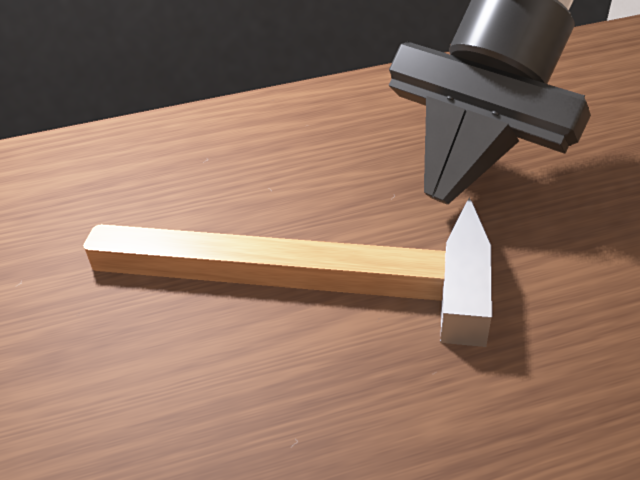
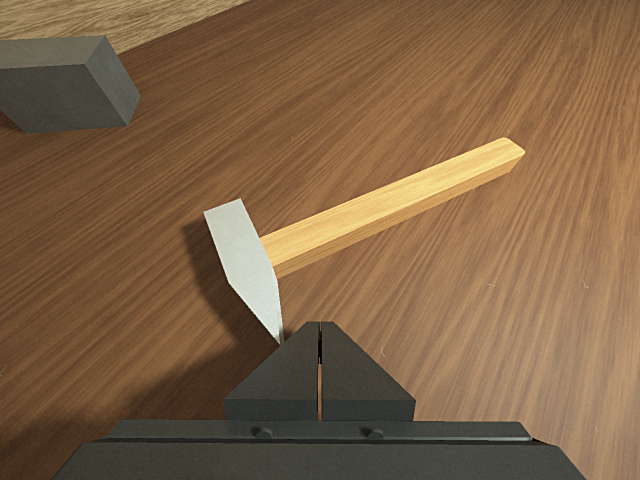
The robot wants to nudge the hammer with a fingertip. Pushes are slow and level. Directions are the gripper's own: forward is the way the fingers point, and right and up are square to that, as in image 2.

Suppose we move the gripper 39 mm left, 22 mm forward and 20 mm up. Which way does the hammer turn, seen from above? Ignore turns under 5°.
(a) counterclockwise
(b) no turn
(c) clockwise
c
